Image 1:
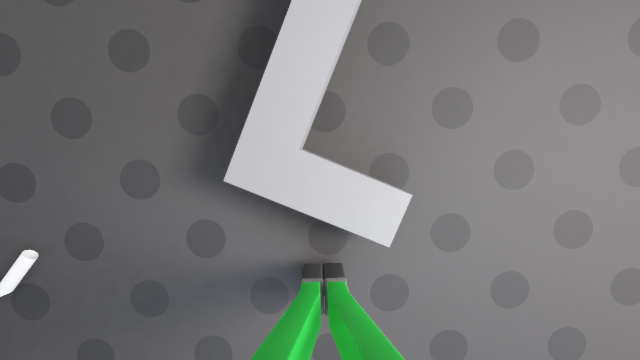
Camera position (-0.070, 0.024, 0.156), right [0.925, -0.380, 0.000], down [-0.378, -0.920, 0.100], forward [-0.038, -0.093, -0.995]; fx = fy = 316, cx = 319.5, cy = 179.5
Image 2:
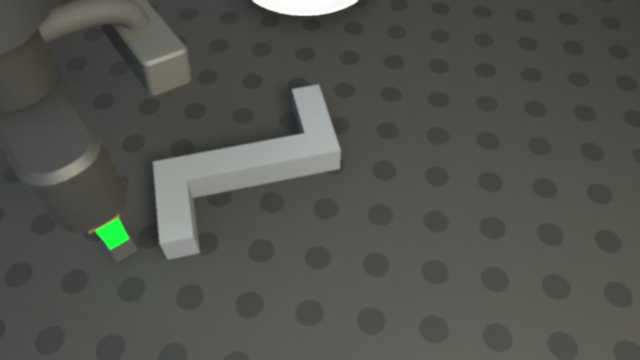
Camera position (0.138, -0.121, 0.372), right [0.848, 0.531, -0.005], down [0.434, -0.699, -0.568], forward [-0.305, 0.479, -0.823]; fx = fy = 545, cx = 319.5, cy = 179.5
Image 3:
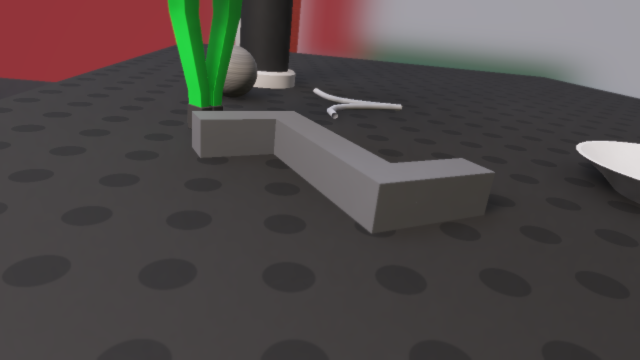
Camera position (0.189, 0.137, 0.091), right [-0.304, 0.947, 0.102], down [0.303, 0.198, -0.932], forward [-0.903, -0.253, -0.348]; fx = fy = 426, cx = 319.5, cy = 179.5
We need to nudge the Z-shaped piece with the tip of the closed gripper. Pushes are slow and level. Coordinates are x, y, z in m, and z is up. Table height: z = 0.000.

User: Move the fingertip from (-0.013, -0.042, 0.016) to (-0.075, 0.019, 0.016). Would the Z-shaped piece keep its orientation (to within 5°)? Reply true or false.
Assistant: false
